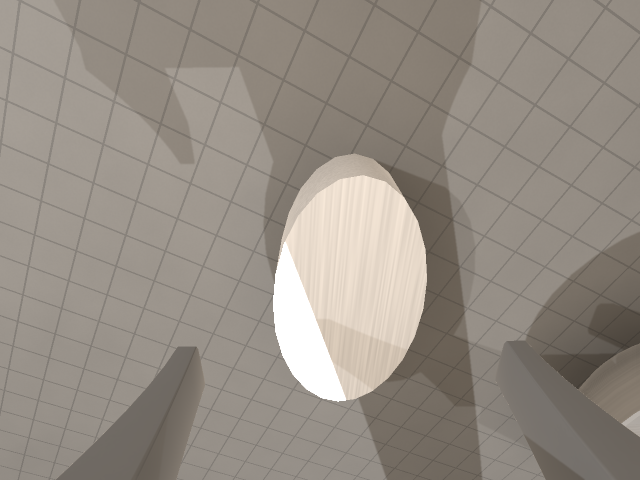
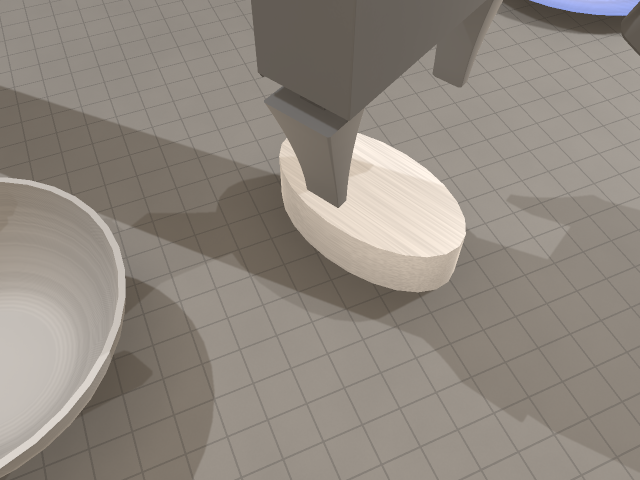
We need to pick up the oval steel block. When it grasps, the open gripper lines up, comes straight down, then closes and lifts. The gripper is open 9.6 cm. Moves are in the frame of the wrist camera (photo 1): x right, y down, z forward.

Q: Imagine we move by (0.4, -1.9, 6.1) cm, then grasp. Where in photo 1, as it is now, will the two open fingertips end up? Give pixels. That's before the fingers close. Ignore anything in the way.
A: (249, 284) and (448, 281)

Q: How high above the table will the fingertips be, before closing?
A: 1.1 cm

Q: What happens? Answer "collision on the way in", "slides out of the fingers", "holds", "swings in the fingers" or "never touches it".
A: holds
